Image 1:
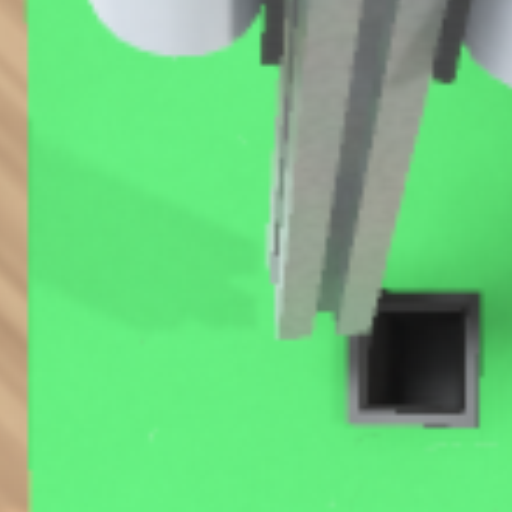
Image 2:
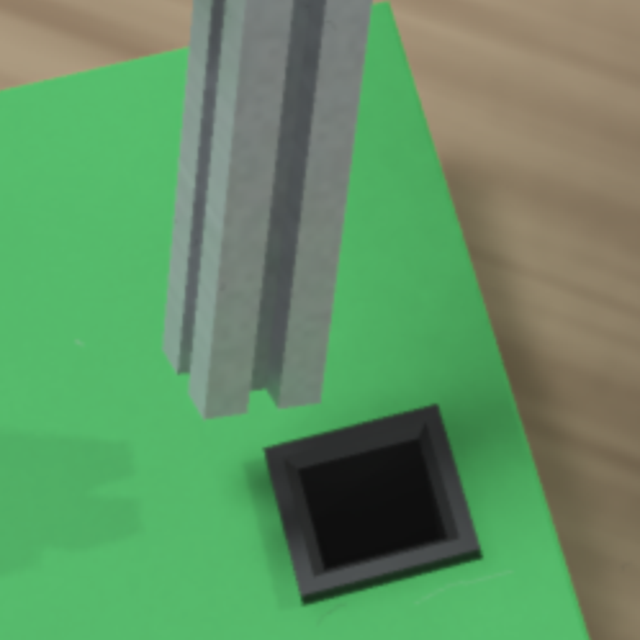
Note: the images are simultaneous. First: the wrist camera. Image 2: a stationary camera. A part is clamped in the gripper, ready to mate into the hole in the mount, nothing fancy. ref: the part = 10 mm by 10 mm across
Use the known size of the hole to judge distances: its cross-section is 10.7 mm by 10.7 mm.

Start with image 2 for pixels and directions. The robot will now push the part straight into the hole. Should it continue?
Not yet. Tilt the part's tail end 17.2 deg left and 16.6 deg towards the camera, pivoting on its tip. Twist it 9.6 deg clockwise, as seen from its tail end. Move the part 7.8 mm right and 6.3 mm towards the camera. Then guide it straight in.
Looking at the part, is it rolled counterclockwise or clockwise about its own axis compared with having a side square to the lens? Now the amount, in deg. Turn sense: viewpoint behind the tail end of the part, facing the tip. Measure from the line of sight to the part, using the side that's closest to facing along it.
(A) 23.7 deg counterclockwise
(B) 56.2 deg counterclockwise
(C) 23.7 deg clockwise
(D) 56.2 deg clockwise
A
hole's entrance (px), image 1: (411, 358)
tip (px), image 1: (318, 292)
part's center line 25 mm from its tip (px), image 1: (332, 199)
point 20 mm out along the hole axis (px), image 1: (371, 348)
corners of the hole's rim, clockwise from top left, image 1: (367, 310), (458, 311), (456, 406), (365, 404)
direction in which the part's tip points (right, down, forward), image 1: [-0.14, 0.15, 0.98]
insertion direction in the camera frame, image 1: [0.18, -0.12, 0.98]
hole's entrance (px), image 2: (370, 497)
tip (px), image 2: (241, 376)
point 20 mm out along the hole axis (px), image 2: (338, 361)
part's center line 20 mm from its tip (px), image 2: (263, 168)
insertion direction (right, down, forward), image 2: [0.01, 0.54, 0.84]
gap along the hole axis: 12.8 mm
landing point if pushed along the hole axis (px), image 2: (265, 461)
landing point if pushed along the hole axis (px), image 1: (347, 302)
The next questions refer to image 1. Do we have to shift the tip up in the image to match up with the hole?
no
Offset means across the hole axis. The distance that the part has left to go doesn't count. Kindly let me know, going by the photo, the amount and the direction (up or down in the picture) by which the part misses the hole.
Up, 6.5 mm
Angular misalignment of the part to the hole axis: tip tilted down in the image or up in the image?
down
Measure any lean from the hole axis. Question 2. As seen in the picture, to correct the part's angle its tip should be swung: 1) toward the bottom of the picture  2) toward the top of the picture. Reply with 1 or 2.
2
